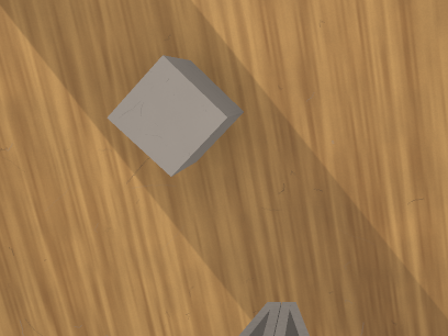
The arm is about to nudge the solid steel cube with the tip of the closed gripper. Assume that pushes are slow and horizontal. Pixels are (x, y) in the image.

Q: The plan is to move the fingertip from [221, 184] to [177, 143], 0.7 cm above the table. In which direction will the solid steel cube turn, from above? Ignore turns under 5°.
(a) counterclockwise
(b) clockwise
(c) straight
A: b
